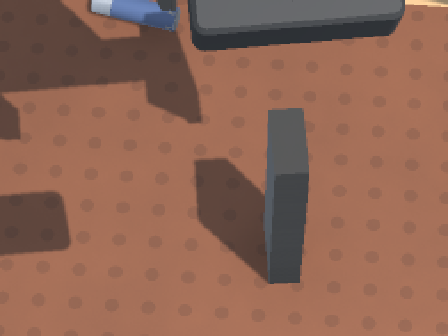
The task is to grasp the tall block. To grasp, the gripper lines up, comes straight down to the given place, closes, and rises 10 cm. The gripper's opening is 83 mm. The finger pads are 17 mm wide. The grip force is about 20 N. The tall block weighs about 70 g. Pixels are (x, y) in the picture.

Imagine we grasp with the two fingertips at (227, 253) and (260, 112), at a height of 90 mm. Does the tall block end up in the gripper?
No.
